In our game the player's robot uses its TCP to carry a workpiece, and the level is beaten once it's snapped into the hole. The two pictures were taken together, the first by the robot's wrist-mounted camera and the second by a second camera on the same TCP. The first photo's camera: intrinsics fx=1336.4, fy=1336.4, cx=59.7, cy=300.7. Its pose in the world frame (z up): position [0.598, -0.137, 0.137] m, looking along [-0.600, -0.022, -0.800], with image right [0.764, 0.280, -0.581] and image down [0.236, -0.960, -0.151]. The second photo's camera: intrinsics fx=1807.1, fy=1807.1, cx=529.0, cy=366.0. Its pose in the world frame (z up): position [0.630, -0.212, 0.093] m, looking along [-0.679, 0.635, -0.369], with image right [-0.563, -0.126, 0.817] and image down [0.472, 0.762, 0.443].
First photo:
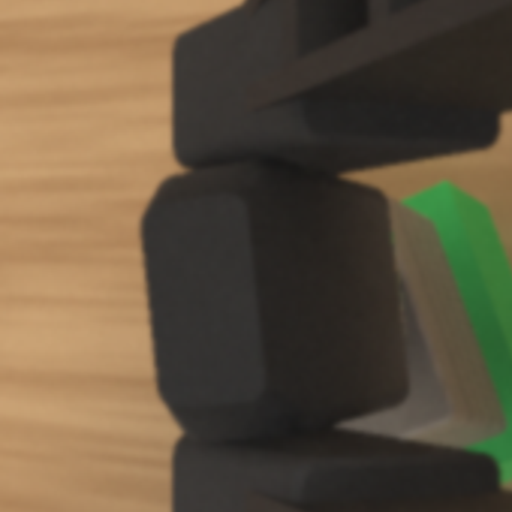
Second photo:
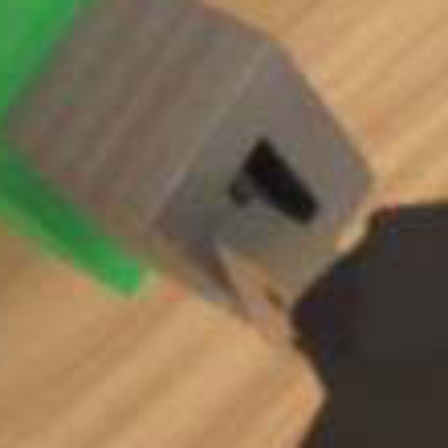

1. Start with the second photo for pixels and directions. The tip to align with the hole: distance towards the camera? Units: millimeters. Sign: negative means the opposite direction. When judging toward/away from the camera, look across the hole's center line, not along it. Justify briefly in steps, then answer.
The second photo: tip at (258, 271), hole at (275, 198)
The first photo: tip at (377, 301), hole at (335, 328)
Let g be the gap along the axis, d the offset away from the second photo's camera, and s the offset downward in the second photo
s ≈ 5.3 mm
In the second photo it looks 1.4 mm out along the axis: 0.86 g + 0.52 d - 0.01 s = 1.4
In the first photo it looks -3.4 mm across the axis (down is positive): -0.66 d - 0.75 s = -3.4
Solving: g = 2.2 mm, d = -0.9 mm
Answer: -0.9
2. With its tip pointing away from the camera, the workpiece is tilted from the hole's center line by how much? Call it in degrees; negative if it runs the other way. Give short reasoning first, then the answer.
If it were straight, the workpiece would be seen about 59° from end-on
It's seen about 48° from end-on
Its back end leans 59 - 48 = 11° closer to the camera, so its tip points farther from the camera
Answer: 11
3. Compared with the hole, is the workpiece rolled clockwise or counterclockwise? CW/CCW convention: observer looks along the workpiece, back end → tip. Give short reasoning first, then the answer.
Across its tip, its midline runs from (236, 291) to (281, 251)
Matched to the hole, that would run from (240, 296) to (277, 246)
So it's rolled about 16° clockwise
Answer: Clockwise
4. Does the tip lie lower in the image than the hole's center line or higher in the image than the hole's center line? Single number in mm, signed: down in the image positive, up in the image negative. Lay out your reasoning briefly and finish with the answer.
Tip at (258, 271), hole at (275, 198)
Gap along the axis ≈ 2.1 mm
Pushed straight in, it lands at (236, 258)
Its miss has a component of 72.1 px down in the image
Scale that way ≈ 13.71 px/mm
Offset = 72.1 / 13.71 = 5.3 mm
Answer: 5.3
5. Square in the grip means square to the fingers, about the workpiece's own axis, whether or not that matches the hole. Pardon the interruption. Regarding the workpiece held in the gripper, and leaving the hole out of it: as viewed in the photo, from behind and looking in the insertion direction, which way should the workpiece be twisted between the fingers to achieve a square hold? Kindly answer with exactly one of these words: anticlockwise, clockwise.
clockwise
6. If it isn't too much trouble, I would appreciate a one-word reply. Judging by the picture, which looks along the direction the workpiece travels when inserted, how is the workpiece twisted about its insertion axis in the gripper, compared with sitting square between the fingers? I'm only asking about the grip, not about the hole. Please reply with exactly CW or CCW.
CCW
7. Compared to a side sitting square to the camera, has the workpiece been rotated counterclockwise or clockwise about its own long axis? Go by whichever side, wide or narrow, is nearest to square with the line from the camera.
Clockwise
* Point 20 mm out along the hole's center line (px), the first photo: (231, 294)
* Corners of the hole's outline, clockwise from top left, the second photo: (262, 133), (322, 205), (287, 257), (224, 189)
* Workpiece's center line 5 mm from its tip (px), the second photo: (303, 299)
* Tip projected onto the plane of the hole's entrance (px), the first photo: (386, 305)
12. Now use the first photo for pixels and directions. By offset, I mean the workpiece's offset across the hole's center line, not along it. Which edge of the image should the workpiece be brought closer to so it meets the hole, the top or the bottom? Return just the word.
bottom
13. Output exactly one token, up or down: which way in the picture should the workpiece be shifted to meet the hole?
down
